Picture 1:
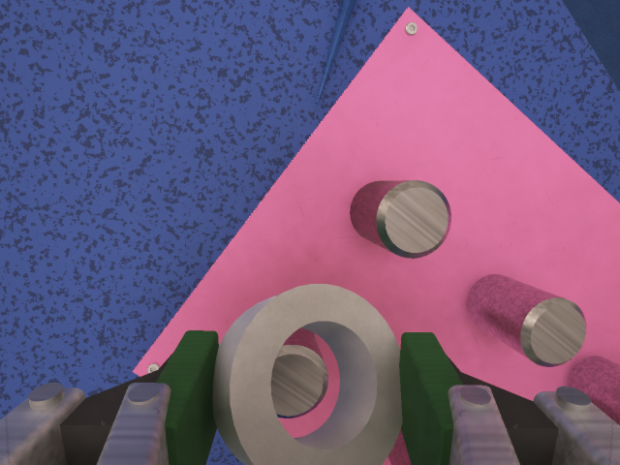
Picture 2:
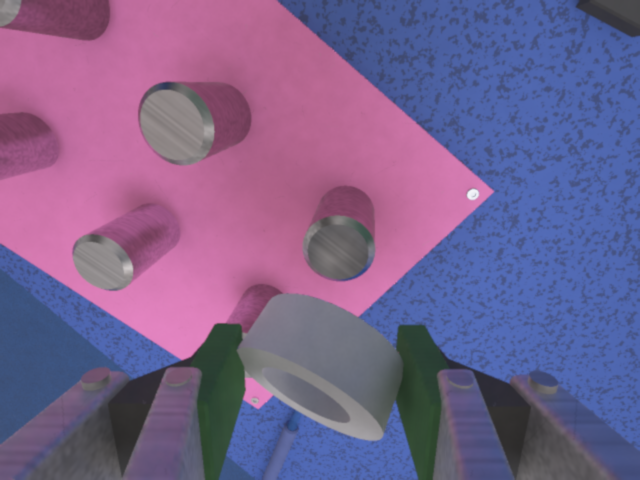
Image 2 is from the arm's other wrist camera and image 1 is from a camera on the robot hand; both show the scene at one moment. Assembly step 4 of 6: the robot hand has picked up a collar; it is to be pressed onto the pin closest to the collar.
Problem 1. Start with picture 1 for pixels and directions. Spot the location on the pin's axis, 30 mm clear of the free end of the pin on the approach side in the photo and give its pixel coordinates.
[302, 454]
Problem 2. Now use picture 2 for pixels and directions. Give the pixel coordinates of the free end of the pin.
[337, 252]
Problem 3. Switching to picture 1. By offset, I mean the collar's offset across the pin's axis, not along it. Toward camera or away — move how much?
13.5 mm away from the camera.
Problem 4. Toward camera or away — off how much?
13.5 mm toward the camera.
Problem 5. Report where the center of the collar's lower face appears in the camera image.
[295, 380]
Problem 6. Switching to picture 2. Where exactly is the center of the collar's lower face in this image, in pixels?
[332, 340]
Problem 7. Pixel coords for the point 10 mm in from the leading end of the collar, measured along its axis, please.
[314, 376]
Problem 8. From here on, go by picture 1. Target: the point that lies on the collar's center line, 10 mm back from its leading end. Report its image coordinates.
[315, 381]
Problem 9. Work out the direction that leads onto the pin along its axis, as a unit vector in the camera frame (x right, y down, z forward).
[-0.13, -0.12, 0.98]
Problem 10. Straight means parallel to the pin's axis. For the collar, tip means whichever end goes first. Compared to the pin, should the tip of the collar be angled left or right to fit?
Right.
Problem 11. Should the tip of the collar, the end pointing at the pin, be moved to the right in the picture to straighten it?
Yes
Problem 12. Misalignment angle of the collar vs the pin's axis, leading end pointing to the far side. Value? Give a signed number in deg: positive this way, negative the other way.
21
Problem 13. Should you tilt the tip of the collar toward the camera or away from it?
toward
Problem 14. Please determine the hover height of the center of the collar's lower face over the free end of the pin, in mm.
23.7 mm
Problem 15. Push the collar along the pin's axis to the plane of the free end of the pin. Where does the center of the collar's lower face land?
[287, 340]
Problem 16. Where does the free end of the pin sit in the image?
[290, 385]
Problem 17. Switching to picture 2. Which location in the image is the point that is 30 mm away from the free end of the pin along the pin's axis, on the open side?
[326, 311]
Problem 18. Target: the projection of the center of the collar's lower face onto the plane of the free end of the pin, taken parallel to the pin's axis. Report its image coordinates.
[339, 290]
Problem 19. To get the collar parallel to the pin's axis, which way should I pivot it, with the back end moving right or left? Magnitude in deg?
Right, 16 degrees
